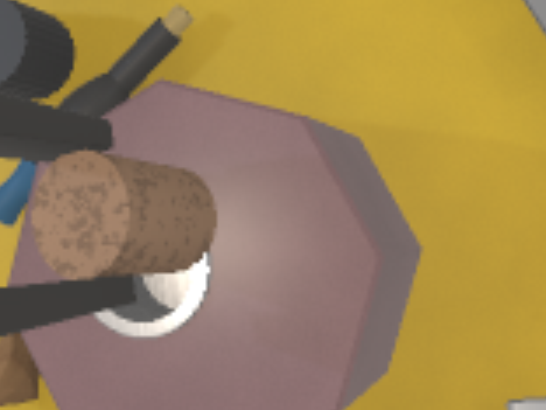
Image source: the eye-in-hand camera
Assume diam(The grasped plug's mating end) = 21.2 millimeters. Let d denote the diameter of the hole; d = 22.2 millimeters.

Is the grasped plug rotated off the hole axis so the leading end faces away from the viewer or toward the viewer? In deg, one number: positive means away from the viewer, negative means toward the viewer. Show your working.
Leading end at (174, 220)
20 mm back along its center line: (104, 216)
If it were straight, that would be at (134, 220)
The difference has a component of 31.8 px away from the viewer
At about 5.27 px/mm, that's 31.8 / 5.27 = 6.0 mm
Its tail end leans asin(6.0 / 20) = 17° that way, so its leading end points toward the viewer
Final answer: -17

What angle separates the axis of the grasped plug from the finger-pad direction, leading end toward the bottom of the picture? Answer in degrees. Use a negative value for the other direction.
4

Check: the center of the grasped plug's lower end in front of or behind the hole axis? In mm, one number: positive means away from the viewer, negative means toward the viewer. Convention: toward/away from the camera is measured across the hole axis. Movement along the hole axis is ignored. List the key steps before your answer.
Leading end at (174, 220), hole at (140, 266)
Gap along the axis ≈ 3.5 mm
Pushed straight in, it lands at (180, 220)
Its miss has a component of 42.5 px toward the viewer
Scale that way ≈ 4.76 px/mm
Offset = 42.5 / 4.76 = 8.9 mm
Final answer: -8.9

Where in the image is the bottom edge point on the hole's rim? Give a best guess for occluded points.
(144, 322)

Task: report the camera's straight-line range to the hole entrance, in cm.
21.3 cm

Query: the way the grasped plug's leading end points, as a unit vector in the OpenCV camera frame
[0.57, 0.04, 0.82]

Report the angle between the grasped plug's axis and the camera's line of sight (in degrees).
38
